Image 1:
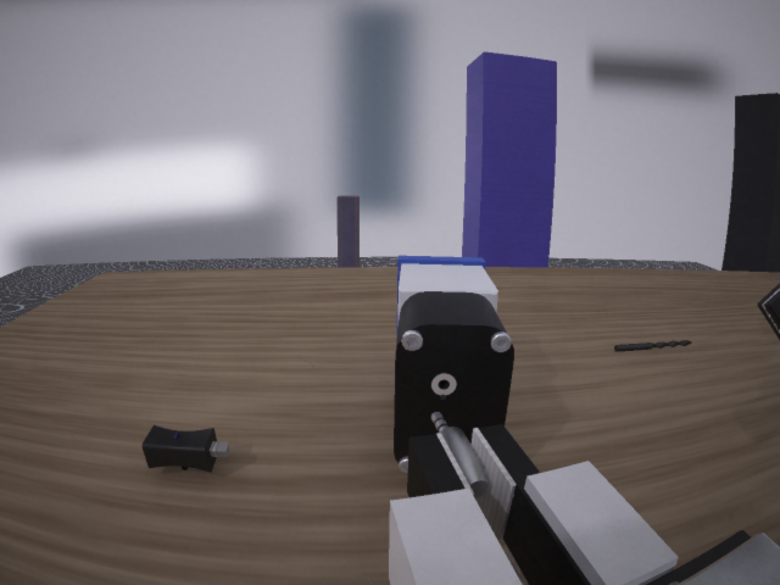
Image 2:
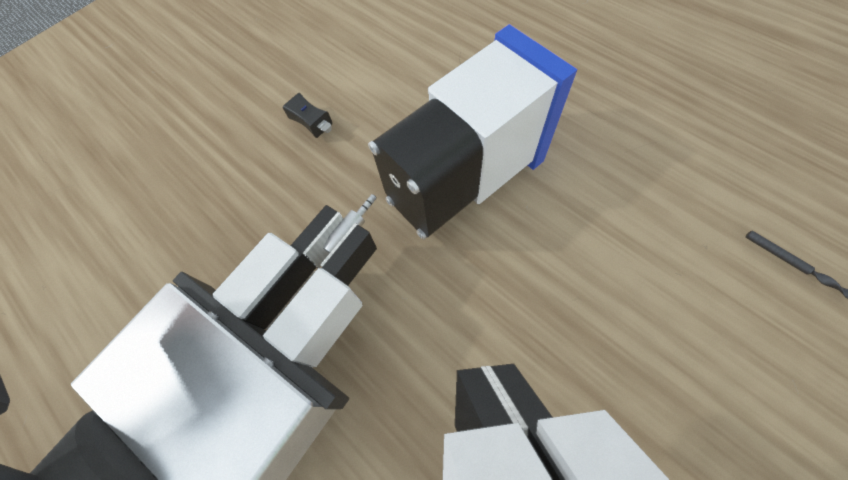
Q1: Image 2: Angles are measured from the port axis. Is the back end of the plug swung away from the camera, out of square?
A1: No
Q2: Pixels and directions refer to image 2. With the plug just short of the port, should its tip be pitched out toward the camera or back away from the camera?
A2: Out toward the camera
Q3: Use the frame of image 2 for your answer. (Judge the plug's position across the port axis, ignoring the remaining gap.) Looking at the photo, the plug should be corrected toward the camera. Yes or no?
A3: Yes
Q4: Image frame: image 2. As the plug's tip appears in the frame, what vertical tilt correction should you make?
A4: Tip tilted down
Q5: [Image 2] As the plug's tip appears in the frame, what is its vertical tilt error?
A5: Tip tilted up
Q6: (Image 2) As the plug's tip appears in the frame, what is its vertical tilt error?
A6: Tip tilted up
